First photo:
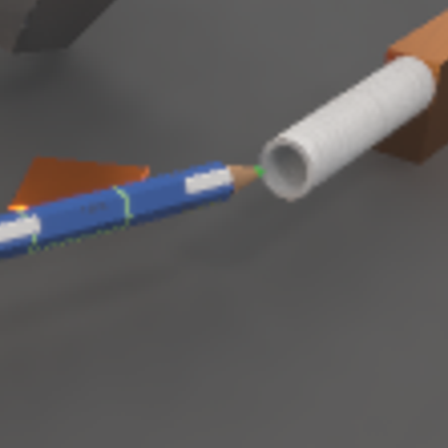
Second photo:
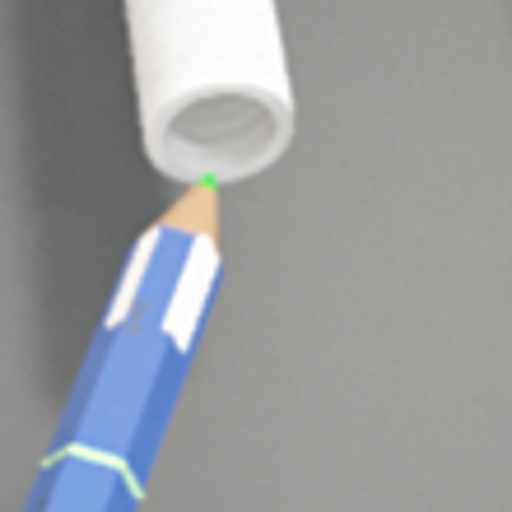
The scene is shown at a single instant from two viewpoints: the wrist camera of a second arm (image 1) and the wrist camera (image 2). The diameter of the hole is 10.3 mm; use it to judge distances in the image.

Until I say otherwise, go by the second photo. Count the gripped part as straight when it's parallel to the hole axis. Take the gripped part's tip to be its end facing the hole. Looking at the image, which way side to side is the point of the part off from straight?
Right

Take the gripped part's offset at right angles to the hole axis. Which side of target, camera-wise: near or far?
Near.

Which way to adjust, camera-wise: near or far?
Far.

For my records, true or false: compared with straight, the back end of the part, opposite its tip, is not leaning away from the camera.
True

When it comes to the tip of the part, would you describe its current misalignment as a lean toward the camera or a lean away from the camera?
Away

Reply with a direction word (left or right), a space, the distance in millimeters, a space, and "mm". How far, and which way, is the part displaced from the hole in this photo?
left 1 mm
